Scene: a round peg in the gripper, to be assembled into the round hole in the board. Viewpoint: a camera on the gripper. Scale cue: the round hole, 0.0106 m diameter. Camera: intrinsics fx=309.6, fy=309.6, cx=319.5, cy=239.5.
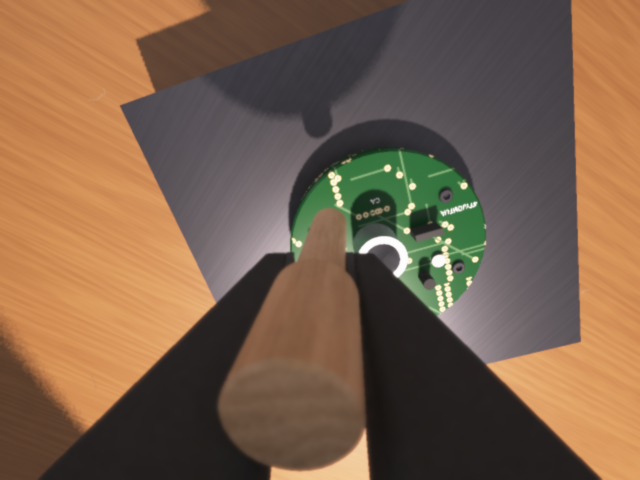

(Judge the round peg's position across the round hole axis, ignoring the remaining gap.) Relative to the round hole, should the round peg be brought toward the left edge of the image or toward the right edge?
It should be brought toward the right edge.

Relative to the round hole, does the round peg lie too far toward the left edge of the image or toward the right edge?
It lies too far toward the left edge.

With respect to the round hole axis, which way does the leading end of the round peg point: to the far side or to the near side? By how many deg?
1.7° to the far side

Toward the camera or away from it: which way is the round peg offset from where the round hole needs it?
Toward

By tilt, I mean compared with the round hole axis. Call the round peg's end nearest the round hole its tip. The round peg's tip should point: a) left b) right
a

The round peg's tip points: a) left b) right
b
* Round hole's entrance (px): (382, 260)
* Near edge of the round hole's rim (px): (377, 244)
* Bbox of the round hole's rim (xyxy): [363, 243, 400, 277]
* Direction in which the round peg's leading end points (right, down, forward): [0.09, -0.34, 0.94]

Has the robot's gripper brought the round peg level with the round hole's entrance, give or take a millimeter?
No
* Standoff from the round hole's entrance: 5 mm
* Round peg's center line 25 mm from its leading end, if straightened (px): (333, 265)
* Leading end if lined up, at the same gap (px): (385, 268)
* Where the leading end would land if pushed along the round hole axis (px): (329, 219)
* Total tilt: 5.1°
